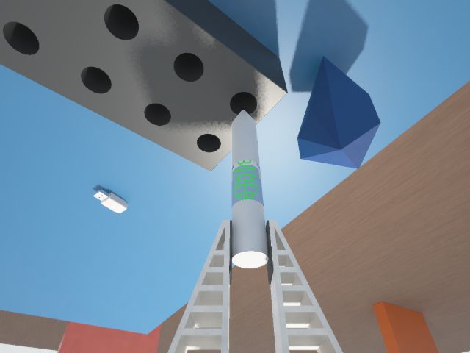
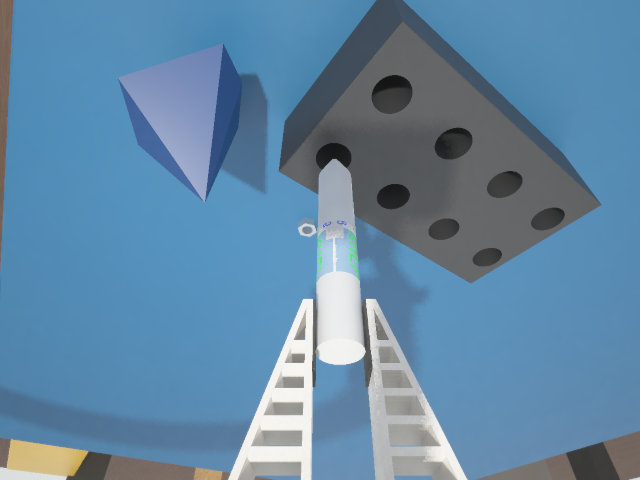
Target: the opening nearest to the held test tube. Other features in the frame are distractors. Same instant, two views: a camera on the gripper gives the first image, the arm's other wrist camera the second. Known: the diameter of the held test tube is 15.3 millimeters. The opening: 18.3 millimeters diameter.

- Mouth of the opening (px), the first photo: [243, 104]
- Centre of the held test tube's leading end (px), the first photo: [243, 112]
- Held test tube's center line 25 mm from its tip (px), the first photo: [244, 137]
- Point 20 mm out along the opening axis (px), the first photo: [244, 121]
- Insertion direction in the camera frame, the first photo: [0.00, -0.72, 0.70]
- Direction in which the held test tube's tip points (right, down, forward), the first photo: [-0.01, -0.74, 0.67]
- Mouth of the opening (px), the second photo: [333, 158]
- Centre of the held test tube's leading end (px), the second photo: [334, 162]
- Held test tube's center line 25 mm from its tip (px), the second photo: [335, 193]
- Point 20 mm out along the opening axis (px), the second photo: [334, 182]
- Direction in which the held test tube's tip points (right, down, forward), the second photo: [0.01, -0.70, 0.72]
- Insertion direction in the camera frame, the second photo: [0.00, -0.72, 0.70]
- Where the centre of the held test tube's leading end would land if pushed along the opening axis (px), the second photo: [334, 154]
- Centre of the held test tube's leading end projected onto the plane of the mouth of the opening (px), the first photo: [243, 107]

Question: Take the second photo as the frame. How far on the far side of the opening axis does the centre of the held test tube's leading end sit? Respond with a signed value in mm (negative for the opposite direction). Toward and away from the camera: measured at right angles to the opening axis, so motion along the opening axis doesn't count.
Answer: -2.3

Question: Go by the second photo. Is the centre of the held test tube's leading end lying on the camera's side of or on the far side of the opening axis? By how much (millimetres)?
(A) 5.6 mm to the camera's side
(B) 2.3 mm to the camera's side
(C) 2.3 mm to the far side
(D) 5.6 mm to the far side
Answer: B

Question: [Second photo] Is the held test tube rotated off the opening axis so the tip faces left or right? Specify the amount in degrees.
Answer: 0°

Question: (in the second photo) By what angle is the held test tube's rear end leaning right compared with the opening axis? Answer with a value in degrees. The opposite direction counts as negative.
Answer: 0

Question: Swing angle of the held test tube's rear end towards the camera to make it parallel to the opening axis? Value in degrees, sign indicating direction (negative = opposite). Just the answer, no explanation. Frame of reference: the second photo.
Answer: -2

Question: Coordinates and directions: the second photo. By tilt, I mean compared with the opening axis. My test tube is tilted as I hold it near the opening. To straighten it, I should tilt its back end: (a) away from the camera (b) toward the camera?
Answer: a

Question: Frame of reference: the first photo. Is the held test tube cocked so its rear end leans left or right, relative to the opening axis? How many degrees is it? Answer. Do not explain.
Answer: 0°
